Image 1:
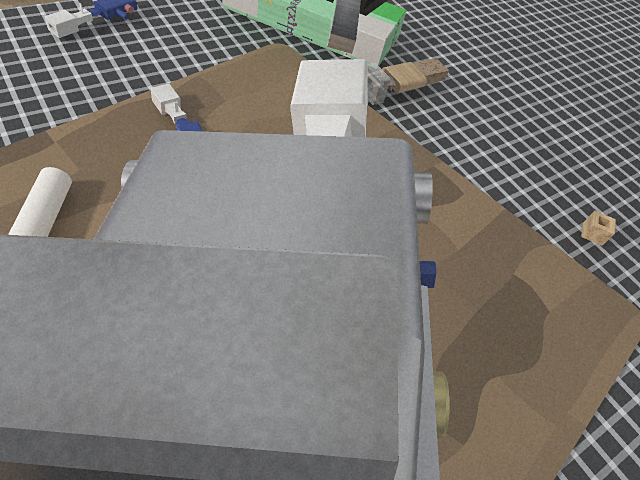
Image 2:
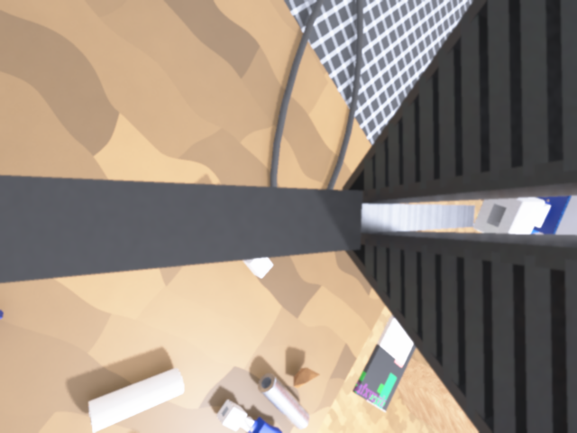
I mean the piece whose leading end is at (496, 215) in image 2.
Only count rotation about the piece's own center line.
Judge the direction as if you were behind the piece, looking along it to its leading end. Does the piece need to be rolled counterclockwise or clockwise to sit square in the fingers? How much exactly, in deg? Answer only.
clockwise, 3 degrees
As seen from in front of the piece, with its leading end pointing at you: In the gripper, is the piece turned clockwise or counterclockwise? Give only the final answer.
clockwise
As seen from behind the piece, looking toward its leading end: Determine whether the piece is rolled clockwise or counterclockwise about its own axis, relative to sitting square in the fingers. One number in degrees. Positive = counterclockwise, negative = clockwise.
3
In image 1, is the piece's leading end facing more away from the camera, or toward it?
away
